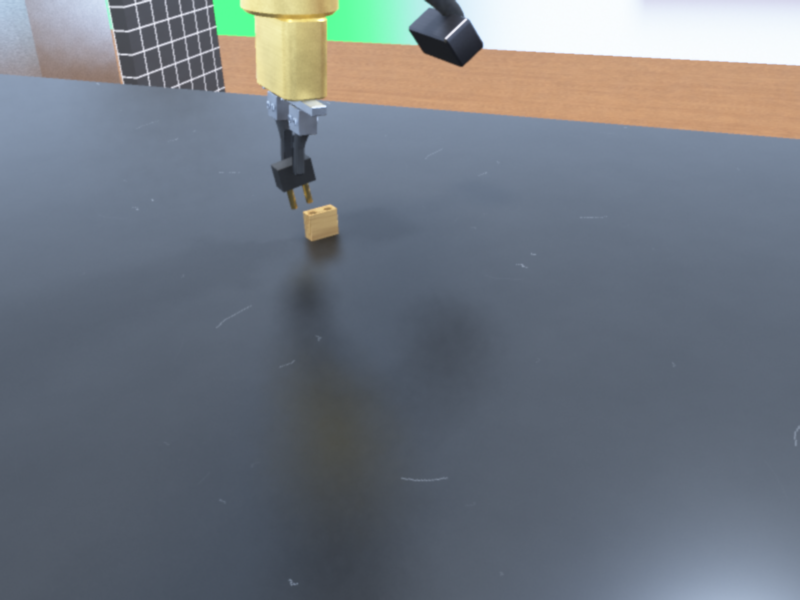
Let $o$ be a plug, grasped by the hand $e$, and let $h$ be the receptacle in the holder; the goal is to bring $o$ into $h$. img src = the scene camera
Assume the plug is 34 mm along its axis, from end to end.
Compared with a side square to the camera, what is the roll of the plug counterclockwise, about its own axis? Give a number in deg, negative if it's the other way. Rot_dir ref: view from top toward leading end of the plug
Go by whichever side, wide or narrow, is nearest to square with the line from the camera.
17.1
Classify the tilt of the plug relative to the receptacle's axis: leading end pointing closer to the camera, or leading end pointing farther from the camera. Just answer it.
farther
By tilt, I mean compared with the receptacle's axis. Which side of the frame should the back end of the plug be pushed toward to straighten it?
Right
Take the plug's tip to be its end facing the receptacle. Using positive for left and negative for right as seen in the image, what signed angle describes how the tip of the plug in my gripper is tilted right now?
-8.1°
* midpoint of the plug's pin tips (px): [302, 205]
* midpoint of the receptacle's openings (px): [319, 210]
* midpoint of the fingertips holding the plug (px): [292, 169]
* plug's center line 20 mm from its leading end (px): [295, 179]
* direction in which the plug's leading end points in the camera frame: [0.17, 0.82, 0.54]
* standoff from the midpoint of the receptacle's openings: 4 mm
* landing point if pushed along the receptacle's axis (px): [302, 210]
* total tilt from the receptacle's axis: 9.2°
